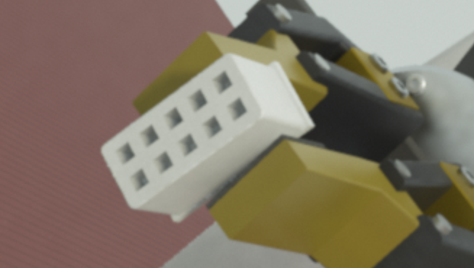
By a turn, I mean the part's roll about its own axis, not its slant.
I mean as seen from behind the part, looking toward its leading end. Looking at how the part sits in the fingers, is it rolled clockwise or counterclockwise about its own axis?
Counterclockwise

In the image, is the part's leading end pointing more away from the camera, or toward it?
Toward

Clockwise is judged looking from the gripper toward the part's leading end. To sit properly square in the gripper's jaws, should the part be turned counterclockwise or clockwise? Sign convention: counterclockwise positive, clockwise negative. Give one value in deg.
-8

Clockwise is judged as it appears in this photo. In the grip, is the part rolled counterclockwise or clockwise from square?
Clockwise
